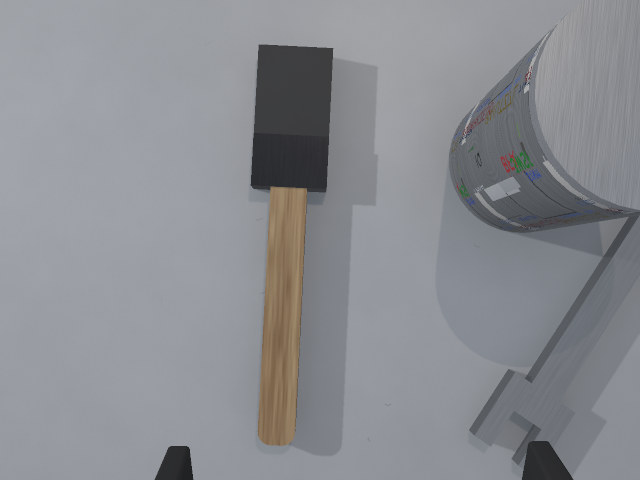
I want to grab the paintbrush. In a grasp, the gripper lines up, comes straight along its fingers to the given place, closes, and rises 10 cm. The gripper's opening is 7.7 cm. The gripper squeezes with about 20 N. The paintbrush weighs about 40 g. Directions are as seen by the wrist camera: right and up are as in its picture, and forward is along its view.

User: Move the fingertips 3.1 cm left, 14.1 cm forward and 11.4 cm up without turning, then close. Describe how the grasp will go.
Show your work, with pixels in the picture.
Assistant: Open fingertips: [197, 121] and [353, 120]
Their height above the table: 1.4 cm
Way in: clear.
The fingers overlap it by 0.4 cm from their tips.
Width at the pads: 3.7 cm
Once gripped, the pads press on it head-on.
Weight: about 40 g
Center of mass: [288, 209]
The pads can hold that.
Answer: It's held firmly, and lifts cleanly.

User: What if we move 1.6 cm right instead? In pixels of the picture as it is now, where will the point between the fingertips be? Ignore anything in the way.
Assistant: [425, 477]
